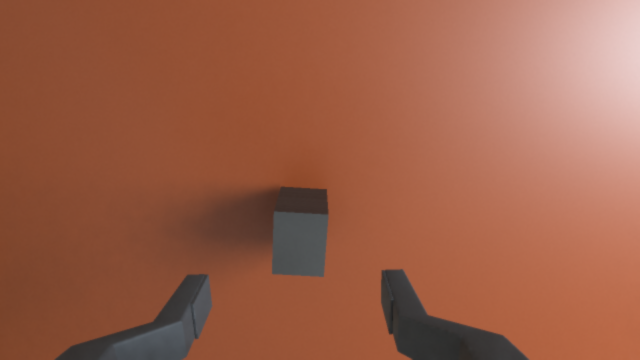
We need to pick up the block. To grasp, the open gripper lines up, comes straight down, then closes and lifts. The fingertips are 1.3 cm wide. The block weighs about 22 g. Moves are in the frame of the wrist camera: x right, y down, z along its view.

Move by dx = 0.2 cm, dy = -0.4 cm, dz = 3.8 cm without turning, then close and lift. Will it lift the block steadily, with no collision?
Yes.
